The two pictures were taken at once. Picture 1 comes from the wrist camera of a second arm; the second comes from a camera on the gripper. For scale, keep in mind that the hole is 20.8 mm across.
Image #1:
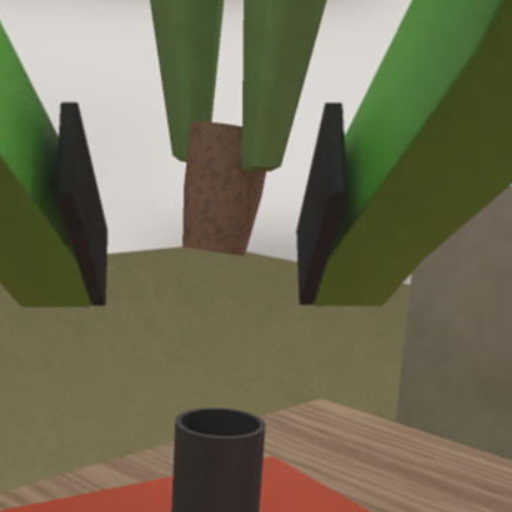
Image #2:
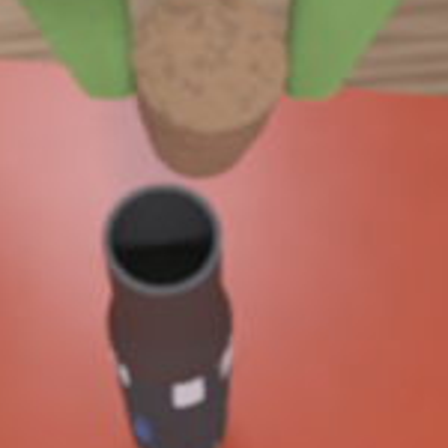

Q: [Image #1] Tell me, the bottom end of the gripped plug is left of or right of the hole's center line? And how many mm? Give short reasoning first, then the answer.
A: Lower end at (213, 251), hole at (220, 422)
Gap along the axis ≈ 43.8 mm
Pushed straight in, it lands at (204, 413)
Its miss has a component of 16.0 px left
Scale that way ≈ 3.77 px/mm
Offset = 16.0 / 3.77 = 4.2 mm
=> left, 4.2 mm
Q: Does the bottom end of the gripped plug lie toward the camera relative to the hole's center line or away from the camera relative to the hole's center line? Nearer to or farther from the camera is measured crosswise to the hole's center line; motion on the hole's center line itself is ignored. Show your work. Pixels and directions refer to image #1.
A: Image #1: lower end at (213, 251), hole at (220, 422)
Image #2: lower end at (199, 131), hole at (162, 237)
Let g be the gap along the axis, d the offset away from image #1's camera, and s the offset to the right in image #1
s ≈ -4.2 mm
In image #1 it looks 43.4 mm out along the axis: 0.94 g + 0.33 d = 43.4
In image #2 it looks 16.4 mm out along the axis: 0.4 g - 0.65 d - 0.65 s = 16.4
Solving: g = 44.0 mm, d = 6.1 mm
=> away
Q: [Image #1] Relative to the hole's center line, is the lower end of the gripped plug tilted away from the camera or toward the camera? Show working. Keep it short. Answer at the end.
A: If it were straight, the gripped plug would be seen about 81° from end-on
It's seen about 90° from end-on
Its back end leans 90 - 81 = 9° away from the camera, so its lower end points toward the camera
=> toward
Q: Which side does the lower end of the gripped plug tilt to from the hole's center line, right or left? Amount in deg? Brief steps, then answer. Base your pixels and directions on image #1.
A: Lower end at (213, 251)
30 mm back along its center line: (231, 133)
If it were straight, that would be at (219, 131)
The difference has a component of 11.7 px right
At about 4.0 px/mm, that's 11.7 / 4.0 = 2.9 mm
Its back end leans asin(2.9 / 30) = 6° that way, so its lower end points left
=> left, 6°
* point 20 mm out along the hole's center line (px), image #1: (224, 348)
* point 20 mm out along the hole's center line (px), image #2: (158, 192)
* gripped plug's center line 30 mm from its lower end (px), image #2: (209, 59)
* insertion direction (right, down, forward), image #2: [0.00, 0.47, 0.88]
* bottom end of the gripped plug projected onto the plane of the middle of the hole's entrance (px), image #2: (200, 240)
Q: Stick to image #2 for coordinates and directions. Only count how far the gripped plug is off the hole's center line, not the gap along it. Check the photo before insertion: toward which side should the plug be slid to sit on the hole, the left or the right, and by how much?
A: The left, 7.5 mm
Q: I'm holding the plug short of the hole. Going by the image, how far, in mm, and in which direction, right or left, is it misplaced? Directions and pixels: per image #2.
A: 7.5 mm, right
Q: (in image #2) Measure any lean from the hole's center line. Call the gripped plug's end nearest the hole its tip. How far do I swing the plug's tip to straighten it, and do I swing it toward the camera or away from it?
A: 10°, toward the camera
